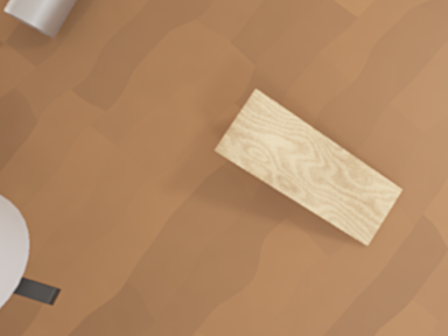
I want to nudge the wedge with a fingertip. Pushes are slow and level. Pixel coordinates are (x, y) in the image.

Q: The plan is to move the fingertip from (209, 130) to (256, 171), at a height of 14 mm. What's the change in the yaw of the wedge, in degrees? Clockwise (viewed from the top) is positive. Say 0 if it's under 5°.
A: -13
